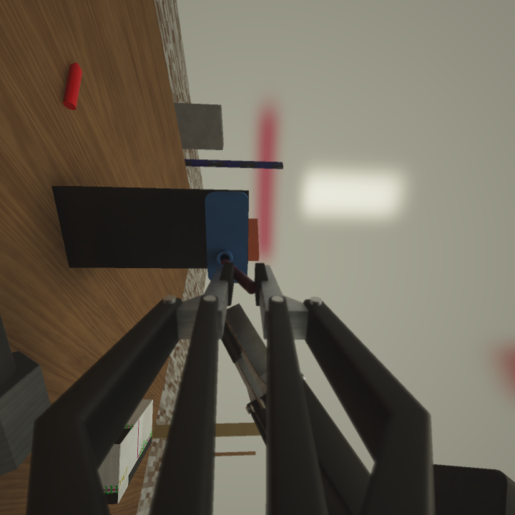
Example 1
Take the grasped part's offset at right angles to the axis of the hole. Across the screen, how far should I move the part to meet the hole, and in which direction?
2 mm to the left
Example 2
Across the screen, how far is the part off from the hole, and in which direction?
2 mm to the right
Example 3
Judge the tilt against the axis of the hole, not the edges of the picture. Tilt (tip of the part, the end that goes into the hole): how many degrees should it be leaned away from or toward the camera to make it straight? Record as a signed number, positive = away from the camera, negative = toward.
-8°
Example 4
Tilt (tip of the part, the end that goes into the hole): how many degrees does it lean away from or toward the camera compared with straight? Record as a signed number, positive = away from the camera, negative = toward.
8°
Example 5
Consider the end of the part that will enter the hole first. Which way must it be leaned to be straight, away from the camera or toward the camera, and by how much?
Toward the camera, 8°
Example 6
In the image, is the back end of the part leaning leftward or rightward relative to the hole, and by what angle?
Rightward, 20°
